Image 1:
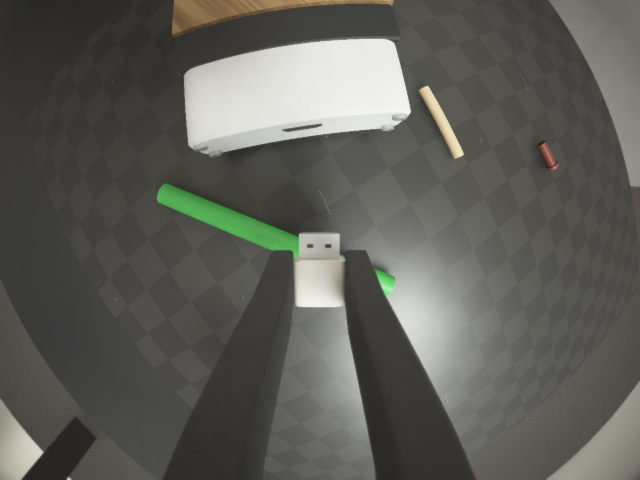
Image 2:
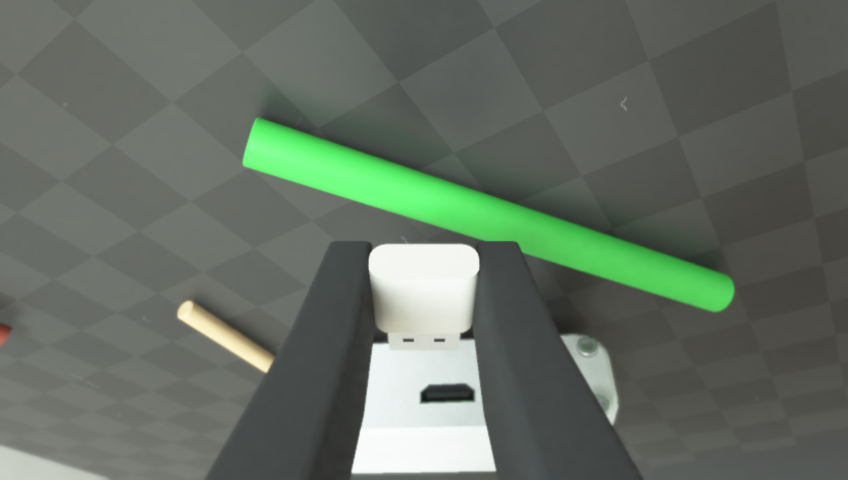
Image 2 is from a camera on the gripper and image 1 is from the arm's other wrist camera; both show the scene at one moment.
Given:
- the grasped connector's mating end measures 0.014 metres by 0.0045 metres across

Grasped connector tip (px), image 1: (319, 232)
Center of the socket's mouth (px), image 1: (302, 127)
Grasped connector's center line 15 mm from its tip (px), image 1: (319, 273)
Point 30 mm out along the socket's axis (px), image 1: (314, 205)
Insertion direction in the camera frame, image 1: [-0.15, -0.97, -0.19]
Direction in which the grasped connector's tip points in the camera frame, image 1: [0.00, -0.98, -0.20]
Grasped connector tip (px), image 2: (424, 341)
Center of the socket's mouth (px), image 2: (447, 393)
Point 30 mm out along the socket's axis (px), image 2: (432, 336)
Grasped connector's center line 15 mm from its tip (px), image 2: (424, 299)
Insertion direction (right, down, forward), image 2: [0.15, 0.65, 0.75]
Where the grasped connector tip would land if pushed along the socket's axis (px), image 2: (446, 418)
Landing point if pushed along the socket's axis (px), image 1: (302, 123)

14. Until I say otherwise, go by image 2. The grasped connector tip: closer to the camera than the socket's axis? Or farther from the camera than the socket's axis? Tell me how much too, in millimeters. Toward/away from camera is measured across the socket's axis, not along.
6.5 mm closer

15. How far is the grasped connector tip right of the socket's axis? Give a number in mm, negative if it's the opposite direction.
-2.0

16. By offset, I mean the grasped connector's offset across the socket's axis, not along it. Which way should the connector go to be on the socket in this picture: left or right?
right

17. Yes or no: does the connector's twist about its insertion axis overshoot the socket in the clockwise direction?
No

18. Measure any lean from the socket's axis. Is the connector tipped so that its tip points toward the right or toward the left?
Its tip points toward the left.

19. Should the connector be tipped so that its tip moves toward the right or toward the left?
Its tip should move toward the right.

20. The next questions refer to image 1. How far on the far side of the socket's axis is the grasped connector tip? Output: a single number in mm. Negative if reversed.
-6.8

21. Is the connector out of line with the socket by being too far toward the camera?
Yes
